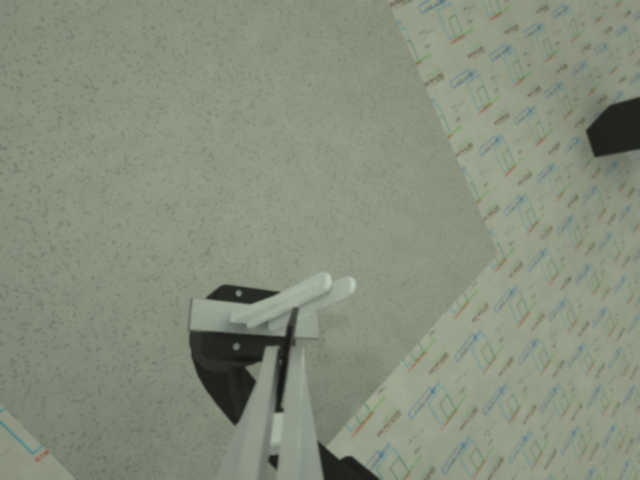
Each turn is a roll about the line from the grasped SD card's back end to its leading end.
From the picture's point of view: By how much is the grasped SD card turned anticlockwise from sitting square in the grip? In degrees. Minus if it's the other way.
-9
